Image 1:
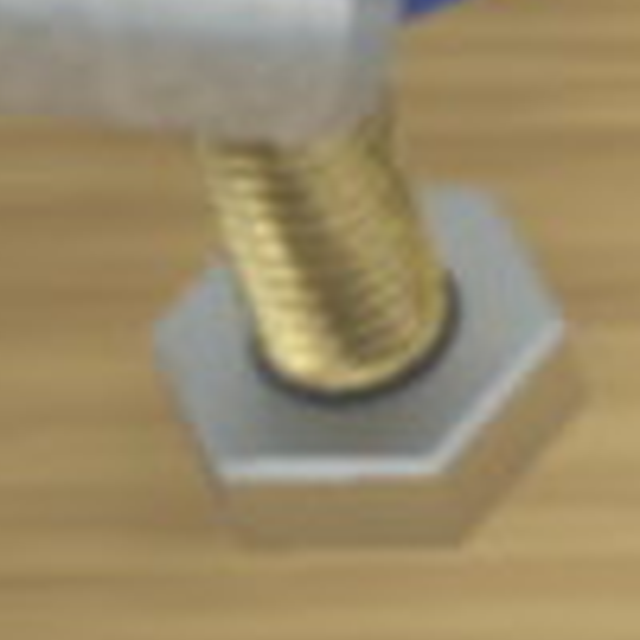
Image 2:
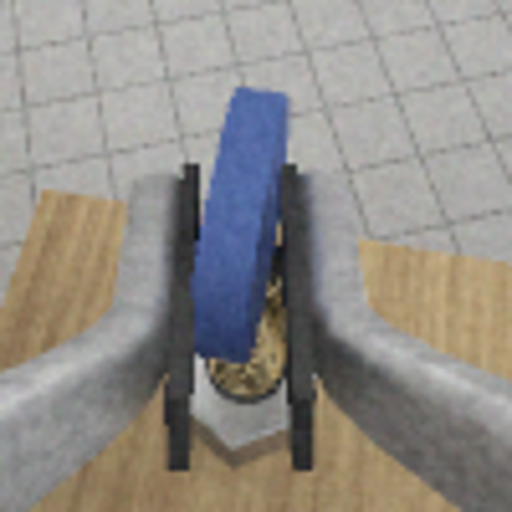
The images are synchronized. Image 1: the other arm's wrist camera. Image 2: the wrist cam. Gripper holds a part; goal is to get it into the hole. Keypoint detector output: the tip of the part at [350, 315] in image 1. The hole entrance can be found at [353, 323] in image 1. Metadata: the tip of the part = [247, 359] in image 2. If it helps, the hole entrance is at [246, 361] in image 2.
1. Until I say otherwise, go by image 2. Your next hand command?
It's lined up and straight, so guide it straight in.
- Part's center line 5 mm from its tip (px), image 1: [324, 233]
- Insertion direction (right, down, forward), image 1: [0.07, 0.64, 0.76]
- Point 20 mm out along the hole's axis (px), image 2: [245, 262]
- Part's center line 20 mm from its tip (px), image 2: [244, 259]
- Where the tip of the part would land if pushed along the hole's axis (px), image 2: [247, 361]
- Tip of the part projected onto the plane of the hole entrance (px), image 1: [353, 324]
